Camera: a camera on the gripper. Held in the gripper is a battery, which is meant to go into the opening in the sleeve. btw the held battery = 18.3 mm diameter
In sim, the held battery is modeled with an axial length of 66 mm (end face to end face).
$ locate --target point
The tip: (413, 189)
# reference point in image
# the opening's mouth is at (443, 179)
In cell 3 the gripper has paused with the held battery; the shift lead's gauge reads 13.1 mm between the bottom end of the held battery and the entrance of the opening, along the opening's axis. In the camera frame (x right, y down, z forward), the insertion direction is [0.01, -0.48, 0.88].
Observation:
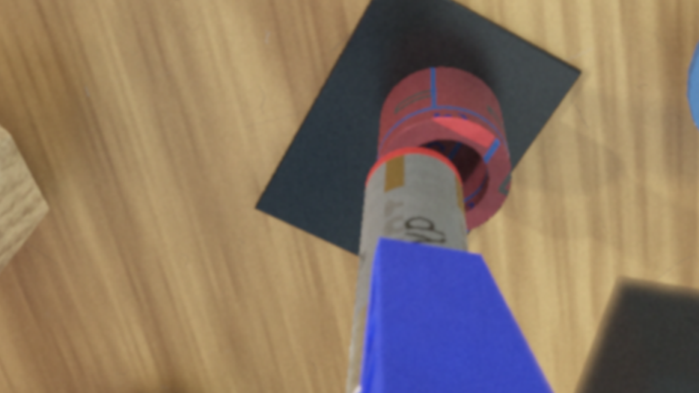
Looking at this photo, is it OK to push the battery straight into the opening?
No. Tilt the battery's tail end 3° away from the camera, pivoting on its tip. Shift the battery 6.0 mm right and 5.3 mm away from the camera. Then push it straight in.
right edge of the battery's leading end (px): (461, 188)
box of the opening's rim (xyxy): [398, 139, 489, 217]
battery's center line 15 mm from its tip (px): (414, 229)
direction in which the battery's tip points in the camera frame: [0.00, -0.44, 0.90]
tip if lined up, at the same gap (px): (445, 212)
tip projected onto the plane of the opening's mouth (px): (414, 157)
